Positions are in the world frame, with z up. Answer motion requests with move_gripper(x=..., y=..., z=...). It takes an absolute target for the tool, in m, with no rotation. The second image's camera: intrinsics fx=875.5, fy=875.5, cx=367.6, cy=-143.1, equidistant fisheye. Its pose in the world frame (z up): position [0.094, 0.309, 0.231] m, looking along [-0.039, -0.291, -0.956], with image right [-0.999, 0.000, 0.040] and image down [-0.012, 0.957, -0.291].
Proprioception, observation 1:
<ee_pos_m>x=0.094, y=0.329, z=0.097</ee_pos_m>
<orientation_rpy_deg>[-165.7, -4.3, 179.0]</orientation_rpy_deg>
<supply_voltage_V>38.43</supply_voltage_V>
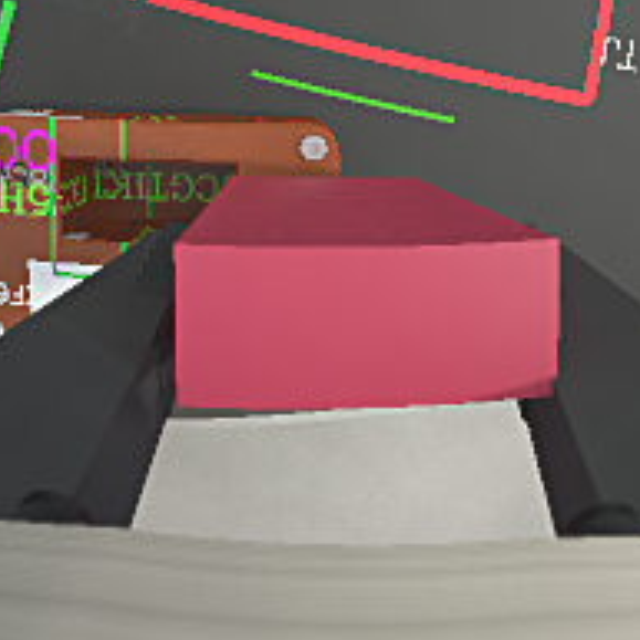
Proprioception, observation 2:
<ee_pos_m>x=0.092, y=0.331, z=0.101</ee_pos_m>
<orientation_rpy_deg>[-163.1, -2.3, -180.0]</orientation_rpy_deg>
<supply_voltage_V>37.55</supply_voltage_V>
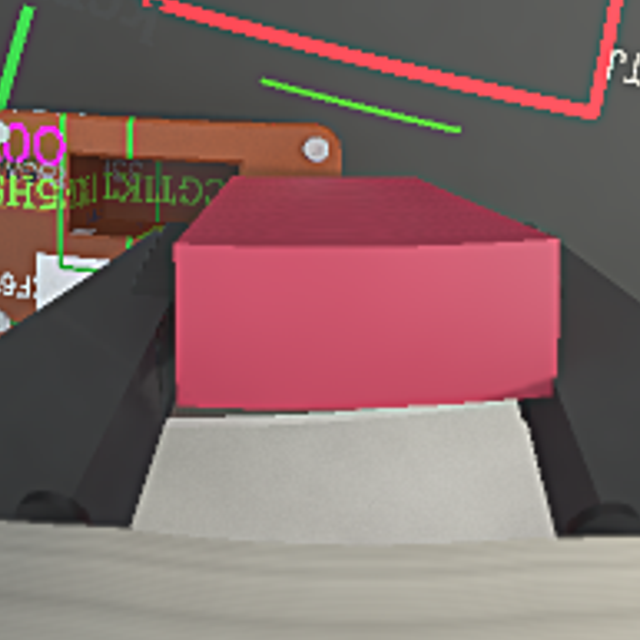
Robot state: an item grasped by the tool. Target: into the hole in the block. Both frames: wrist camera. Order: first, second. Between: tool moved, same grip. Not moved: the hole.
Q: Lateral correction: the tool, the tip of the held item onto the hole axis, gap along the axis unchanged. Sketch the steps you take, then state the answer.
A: Now at x=0.092, y=0.331, z=0.101
Move by x=0.038, y=-0.001, z=0.000
x: 0.092 + 0.038 = 0.130
y: 0.331 - 0.001 = 0.330
z: 0.101 + 0.000 = 0.101
So: move_gripper(x=0.130, y=0.330, z=0.101)

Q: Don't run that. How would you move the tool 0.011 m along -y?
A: move_gripper(x=0.092, y=0.320, z=0.101)
